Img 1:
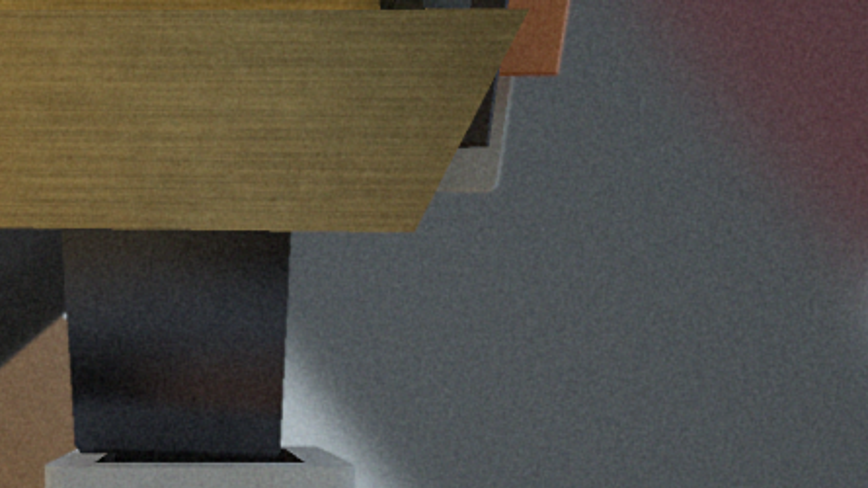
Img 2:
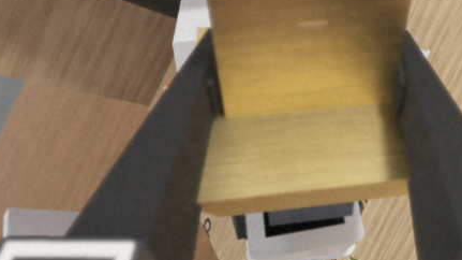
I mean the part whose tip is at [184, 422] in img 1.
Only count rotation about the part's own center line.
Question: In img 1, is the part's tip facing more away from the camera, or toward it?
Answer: away

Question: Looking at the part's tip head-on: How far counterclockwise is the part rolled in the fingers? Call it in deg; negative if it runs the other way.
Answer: -7
